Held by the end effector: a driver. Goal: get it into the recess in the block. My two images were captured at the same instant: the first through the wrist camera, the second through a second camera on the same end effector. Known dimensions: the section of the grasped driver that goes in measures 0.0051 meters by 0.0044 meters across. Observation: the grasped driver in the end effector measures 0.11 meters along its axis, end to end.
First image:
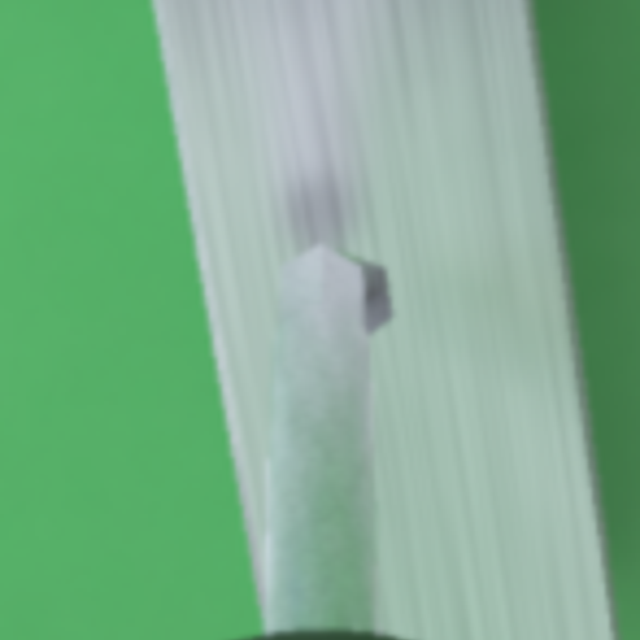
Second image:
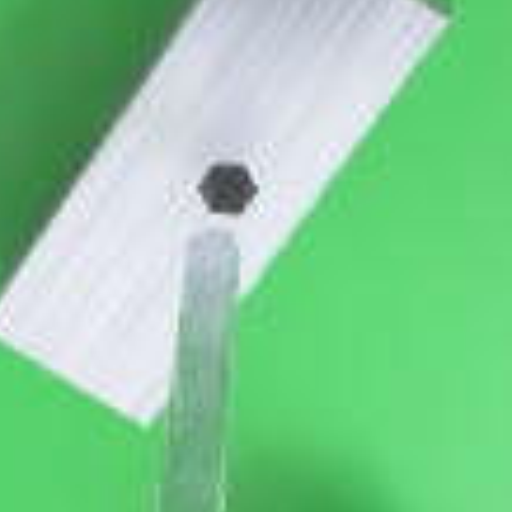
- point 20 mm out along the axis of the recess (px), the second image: [219, 281]
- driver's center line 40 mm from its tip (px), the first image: [321, 576]
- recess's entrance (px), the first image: [345, 299]
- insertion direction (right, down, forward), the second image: [0.07, -0.55, 0.83]
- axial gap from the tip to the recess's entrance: 7 mm
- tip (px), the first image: [320, 287]
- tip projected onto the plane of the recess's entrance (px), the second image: [217, 219]
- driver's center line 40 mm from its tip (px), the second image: [193, 466]
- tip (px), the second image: [214, 248]
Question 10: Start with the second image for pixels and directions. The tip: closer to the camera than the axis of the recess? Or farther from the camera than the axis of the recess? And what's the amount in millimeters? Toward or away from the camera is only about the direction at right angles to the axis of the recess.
farther, 3 mm
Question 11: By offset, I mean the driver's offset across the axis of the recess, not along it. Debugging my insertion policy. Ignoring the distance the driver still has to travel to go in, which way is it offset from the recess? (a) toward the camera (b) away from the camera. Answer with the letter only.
b
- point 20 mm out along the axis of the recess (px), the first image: [347, 427]
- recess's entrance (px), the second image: [227, 189]
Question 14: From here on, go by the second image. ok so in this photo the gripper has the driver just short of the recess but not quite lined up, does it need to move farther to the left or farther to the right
farther to the right
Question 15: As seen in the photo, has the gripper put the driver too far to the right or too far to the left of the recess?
It has put it too far to the left.
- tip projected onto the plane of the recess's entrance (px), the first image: [320, 249]
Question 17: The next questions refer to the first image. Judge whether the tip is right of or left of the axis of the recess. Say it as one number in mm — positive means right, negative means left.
-1
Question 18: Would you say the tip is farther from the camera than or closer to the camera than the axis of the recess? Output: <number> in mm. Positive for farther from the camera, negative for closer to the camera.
-3
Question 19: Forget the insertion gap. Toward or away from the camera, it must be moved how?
Away from the camera
